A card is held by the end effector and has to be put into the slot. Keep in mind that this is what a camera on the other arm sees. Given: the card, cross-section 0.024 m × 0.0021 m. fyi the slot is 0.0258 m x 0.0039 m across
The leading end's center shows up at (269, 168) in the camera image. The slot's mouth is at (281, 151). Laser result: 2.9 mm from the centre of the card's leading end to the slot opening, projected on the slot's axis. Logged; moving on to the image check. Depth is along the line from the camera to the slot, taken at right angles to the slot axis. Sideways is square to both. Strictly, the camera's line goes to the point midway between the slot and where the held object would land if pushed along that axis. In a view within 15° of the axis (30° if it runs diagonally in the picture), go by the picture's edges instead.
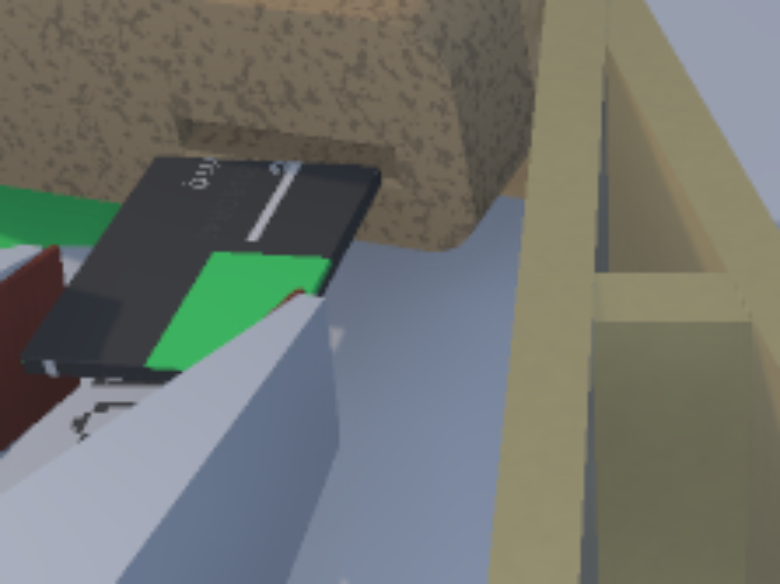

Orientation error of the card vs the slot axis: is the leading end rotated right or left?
left
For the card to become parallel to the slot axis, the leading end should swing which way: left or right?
right
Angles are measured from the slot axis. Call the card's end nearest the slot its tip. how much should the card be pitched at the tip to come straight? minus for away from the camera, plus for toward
+6°
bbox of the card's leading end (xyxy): [156, 154, 383, 182]
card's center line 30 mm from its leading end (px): (152, 360)
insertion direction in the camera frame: [0.36, -0.54, 0.76]
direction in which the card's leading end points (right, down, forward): [0.20, -0.56, 0.81]
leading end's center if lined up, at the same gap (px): (267, 168)
